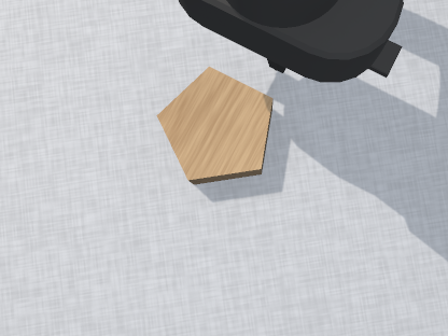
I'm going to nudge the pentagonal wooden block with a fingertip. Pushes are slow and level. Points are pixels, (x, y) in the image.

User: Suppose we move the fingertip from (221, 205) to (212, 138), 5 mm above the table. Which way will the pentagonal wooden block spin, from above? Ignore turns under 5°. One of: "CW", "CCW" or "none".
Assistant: CW
